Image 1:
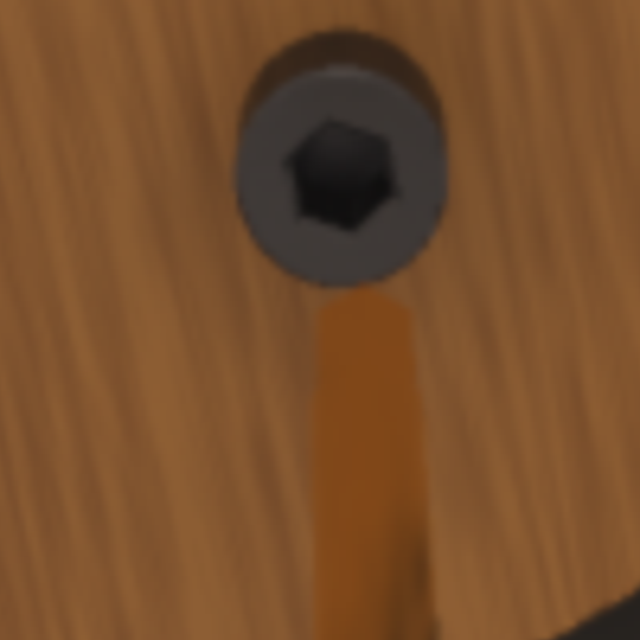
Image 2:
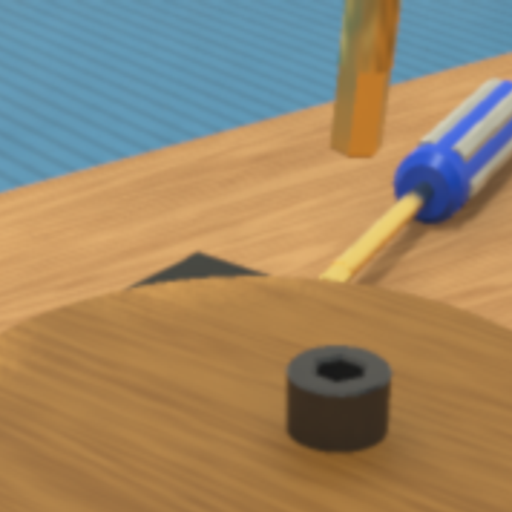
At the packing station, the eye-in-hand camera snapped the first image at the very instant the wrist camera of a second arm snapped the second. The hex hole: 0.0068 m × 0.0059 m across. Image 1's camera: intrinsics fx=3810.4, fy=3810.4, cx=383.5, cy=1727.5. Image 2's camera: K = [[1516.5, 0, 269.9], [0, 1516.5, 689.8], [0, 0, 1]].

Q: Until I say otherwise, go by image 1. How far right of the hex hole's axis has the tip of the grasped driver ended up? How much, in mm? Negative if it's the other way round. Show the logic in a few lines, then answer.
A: Leading end at (364, 334), hex hole at (341, 182)
Gap along the axis ≈ 27.8 mm
Pushed straight in, it lands at (364, 179)
Its miss has a component of 23.0 px right
Scale that way ≈ 15.8 px/mm
Offset = 23.0 / 15.8 = 1.5 mm
Answer: 1.5
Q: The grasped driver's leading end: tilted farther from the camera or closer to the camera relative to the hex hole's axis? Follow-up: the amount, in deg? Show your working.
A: Leading end at (364, 334)
30 mm back along its center line: (374, 587)
If it were straight, that would be at (363, 539)
The difference has a component of 48.9 px farther from the camera
At about 18.65 px/mm, that's 48.9 / 18.65 = 2.6 mm
Its rear end leans asin(2.6 / 30) = 5° that way, so its leading end points closer to the camera
Answer: Closer, 5 degrees
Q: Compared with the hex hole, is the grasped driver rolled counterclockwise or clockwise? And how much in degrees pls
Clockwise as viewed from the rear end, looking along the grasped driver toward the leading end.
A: Clockwise, 11 degrees
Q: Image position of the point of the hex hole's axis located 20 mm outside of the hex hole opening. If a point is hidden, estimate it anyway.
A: (339, 291)
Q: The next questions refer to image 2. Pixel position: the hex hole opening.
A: (339, 367)
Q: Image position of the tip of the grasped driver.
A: (355, 149)
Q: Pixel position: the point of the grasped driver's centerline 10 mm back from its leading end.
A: (365, 62)
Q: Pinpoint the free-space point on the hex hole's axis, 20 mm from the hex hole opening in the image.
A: (345, 217)
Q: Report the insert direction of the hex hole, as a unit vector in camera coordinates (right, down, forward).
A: [-0.01, 0.77, 0.63]
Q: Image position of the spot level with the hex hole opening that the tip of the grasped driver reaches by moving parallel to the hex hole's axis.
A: (346, 364)
